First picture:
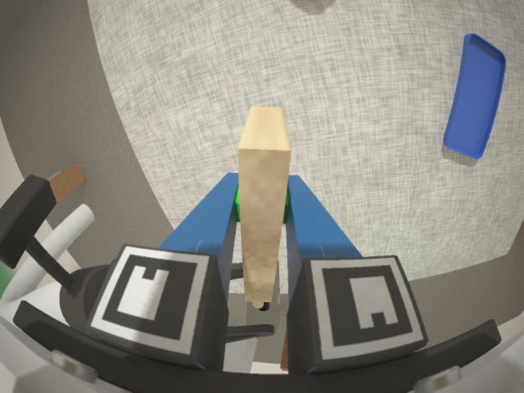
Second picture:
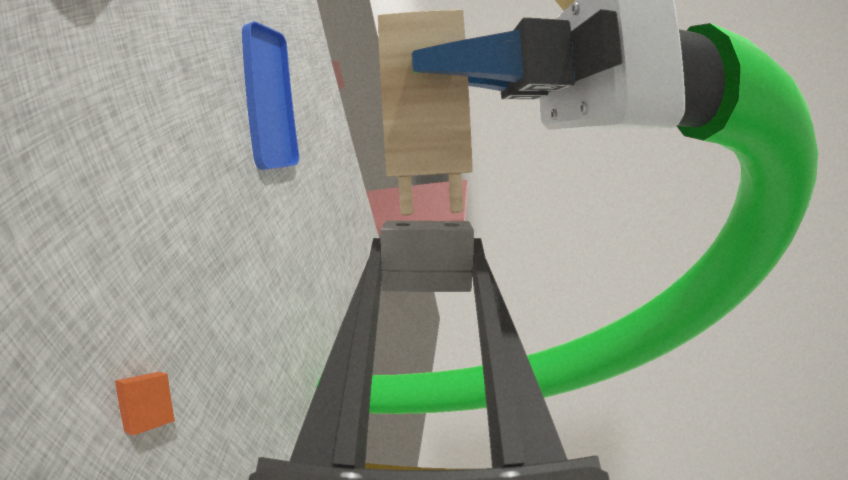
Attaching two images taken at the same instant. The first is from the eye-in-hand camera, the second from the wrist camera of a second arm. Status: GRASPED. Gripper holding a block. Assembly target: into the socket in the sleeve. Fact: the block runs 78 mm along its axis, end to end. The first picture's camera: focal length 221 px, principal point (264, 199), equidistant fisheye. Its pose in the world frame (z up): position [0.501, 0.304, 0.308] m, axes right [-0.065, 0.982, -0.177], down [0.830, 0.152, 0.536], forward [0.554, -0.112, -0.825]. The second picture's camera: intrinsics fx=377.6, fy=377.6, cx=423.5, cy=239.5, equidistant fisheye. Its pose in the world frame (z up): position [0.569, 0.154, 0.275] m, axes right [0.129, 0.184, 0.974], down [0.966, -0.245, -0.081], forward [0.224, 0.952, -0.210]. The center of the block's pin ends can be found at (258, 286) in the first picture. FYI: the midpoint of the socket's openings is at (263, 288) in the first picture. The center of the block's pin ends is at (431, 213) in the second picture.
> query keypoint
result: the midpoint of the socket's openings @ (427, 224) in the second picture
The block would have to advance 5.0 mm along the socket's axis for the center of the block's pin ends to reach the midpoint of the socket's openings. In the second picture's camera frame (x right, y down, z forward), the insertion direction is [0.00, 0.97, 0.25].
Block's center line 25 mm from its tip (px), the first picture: (260, 255)
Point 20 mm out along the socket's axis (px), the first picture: (265, 268)
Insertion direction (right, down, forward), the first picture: [-0.04, 0.75, 0.66]
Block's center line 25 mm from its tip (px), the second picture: (428, 148)
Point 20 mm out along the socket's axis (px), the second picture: (427, 174)
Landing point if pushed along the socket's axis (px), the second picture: (431, 226)
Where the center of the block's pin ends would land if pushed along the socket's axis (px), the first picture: (258, 290)
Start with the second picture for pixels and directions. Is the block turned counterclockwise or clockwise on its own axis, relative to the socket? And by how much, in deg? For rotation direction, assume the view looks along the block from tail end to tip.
1° clockwise
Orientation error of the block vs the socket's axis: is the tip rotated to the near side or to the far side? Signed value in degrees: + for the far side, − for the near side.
0
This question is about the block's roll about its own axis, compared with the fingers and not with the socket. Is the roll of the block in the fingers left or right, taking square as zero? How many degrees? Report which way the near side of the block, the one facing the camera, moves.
0°
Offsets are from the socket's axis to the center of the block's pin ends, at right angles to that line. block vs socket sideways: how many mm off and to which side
2 mm, right
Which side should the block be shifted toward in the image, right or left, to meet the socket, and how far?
Left, 2 mm
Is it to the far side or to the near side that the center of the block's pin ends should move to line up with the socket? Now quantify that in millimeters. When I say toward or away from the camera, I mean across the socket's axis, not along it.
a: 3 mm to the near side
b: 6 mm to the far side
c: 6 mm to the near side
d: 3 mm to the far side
d
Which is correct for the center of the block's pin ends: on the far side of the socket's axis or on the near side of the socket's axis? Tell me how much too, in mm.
3 mm to the near side
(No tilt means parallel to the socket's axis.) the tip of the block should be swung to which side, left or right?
left
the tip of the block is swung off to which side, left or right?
right
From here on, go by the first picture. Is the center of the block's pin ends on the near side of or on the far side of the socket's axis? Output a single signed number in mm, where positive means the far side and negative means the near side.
-2
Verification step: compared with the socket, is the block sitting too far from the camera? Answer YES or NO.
NO
